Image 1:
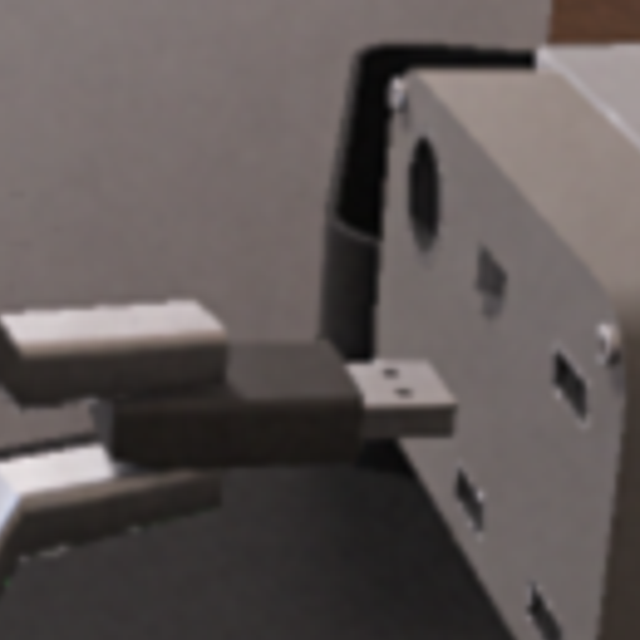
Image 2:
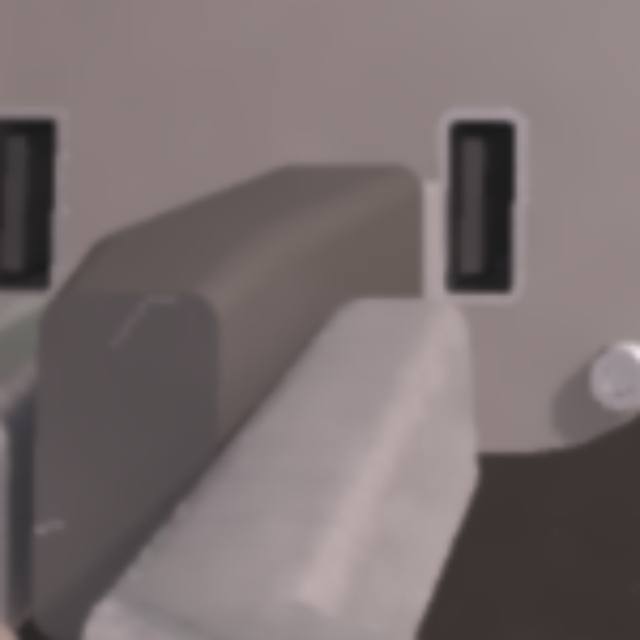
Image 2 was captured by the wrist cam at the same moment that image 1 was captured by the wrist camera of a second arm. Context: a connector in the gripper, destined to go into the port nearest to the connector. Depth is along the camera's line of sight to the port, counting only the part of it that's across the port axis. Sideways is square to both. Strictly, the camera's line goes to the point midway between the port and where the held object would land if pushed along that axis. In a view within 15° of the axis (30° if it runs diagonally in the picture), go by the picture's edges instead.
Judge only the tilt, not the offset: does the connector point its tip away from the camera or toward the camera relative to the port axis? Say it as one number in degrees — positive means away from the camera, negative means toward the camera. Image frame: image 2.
1
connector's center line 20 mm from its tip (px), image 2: (296, 350)
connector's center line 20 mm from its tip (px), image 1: (278, 403)
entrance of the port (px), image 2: (480, 207)
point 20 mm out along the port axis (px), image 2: (390, 252)
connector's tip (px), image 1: (441, 398)
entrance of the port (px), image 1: (570, 385)
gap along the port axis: 17 mm
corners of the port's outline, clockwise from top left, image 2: (448, 119), (517, 120), (513, 294), (444, 294)
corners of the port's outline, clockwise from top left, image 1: (556, 346), (589, 388), (585, 426), (552, 382)
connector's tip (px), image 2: (404, 277)
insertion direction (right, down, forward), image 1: [0.96, -0.03, 0.28]

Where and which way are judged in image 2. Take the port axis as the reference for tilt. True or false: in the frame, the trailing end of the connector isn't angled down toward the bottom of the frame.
False
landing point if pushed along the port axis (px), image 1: (576, 392)
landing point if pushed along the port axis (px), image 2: (480, 235)

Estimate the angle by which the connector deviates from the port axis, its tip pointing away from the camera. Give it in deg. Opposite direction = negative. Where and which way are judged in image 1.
2

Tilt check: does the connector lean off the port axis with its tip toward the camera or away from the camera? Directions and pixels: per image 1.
away

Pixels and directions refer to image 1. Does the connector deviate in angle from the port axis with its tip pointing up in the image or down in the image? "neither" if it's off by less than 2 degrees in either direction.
neither

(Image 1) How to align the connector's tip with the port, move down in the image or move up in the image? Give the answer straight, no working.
up
